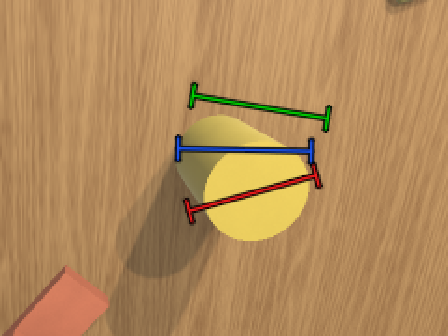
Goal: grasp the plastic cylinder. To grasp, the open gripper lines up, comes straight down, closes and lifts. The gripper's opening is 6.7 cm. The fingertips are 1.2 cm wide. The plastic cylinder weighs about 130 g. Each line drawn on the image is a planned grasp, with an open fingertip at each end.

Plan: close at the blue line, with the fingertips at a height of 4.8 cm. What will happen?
It's held firmly, and lifts cleanly.
